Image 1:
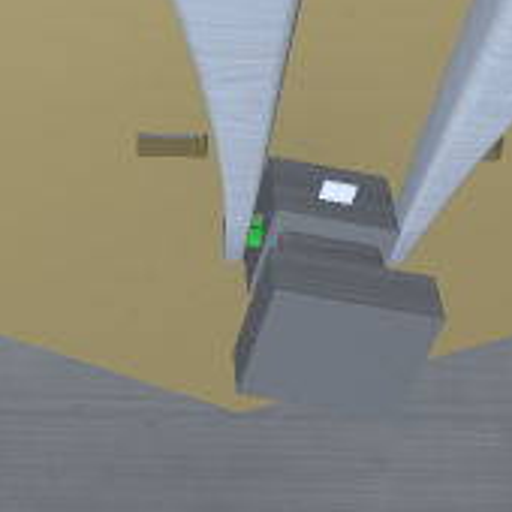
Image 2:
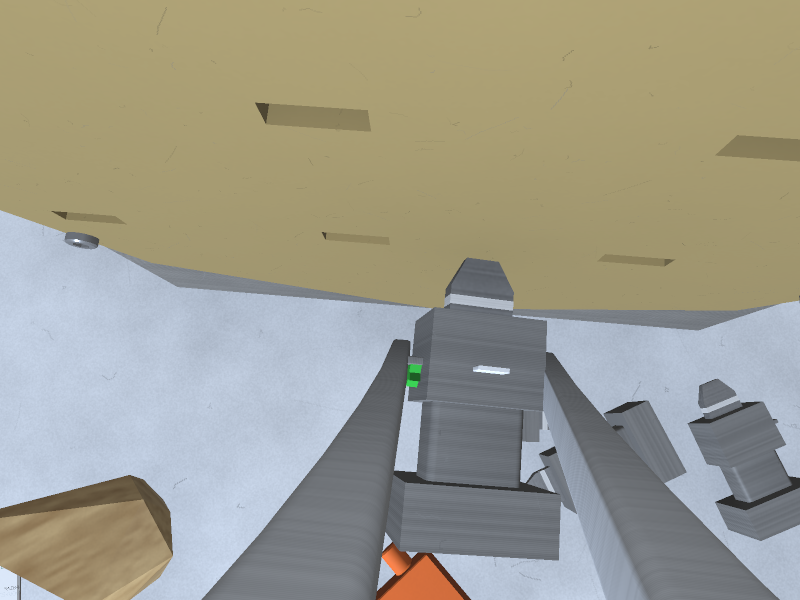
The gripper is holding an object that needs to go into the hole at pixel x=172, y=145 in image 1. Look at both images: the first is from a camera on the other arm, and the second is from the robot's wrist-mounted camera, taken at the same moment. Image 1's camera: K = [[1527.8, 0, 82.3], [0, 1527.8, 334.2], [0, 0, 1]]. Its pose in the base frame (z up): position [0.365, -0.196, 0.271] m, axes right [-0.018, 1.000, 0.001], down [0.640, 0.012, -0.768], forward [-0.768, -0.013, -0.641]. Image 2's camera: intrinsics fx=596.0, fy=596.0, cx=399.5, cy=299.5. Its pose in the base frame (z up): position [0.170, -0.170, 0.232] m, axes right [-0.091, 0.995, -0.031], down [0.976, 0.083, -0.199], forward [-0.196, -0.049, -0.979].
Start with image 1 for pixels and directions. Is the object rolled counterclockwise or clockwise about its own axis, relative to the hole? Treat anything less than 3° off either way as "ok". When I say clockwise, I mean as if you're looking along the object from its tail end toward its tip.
clockwise
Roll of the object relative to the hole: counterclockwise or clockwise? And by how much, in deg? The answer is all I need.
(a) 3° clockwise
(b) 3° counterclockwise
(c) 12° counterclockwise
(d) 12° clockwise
d
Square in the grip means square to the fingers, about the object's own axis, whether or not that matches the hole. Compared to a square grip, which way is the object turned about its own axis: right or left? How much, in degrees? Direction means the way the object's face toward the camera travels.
right, 12°
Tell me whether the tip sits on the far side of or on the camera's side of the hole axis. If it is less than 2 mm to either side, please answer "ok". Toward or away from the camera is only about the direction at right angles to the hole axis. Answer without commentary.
far side
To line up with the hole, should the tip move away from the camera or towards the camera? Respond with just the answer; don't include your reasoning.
towards
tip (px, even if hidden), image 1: [306, 169]
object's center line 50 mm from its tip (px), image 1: [338, 353]
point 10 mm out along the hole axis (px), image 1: [173, 177]
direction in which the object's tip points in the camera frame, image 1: [0.02, -0.64, 0.77]
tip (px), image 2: [481, 261]
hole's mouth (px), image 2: [356, 238]
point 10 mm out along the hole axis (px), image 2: [350, 290]
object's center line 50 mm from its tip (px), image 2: [463, 536]
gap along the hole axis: 1.4 mm
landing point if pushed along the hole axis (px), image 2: [481, 254]
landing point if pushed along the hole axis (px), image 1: [306, 164]
